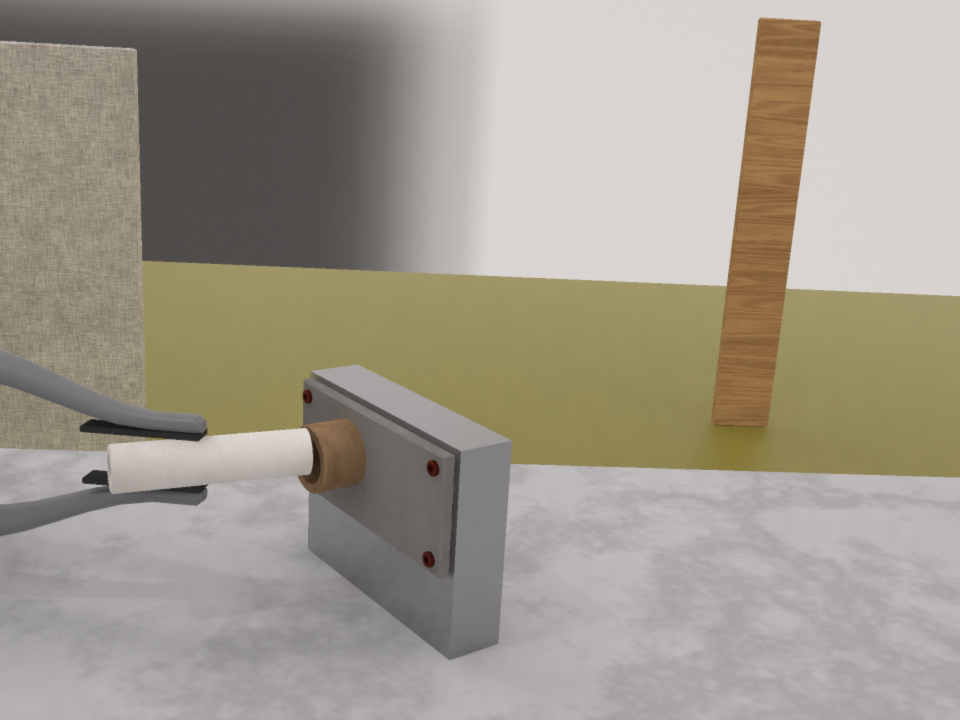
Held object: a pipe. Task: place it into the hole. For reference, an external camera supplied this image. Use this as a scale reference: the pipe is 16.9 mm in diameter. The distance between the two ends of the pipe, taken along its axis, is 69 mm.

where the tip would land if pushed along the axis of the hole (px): (311, 450)
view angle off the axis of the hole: 63 degrees
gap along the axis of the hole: 0.21 cm
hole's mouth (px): (308, 459)
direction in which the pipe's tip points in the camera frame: [0.92, -0.06, 0.39]
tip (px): (306, 451)
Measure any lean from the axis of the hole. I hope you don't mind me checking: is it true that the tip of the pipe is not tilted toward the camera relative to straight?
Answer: No
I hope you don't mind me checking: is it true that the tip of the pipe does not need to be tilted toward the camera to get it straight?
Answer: Yes
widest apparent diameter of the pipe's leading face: 46 px
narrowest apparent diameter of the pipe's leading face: 11 px
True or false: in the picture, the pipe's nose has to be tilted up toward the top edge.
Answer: True
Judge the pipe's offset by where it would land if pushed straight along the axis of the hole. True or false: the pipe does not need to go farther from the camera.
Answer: False
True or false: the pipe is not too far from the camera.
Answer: True
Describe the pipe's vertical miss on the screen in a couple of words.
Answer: Too far up
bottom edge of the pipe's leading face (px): (308, 474)
